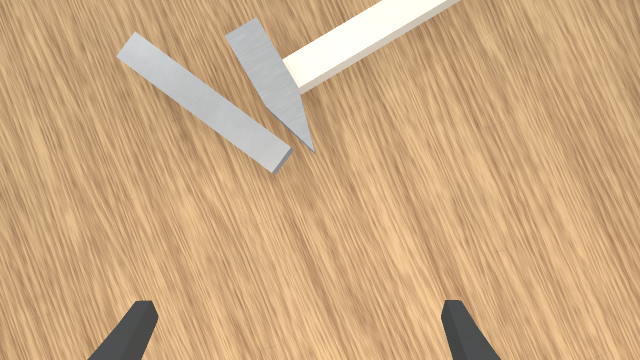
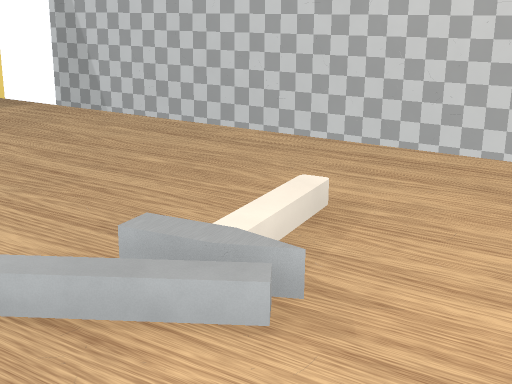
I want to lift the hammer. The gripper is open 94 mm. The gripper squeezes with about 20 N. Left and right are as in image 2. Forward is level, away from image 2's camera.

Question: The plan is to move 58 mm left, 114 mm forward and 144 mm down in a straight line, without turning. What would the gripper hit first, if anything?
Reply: Nothing
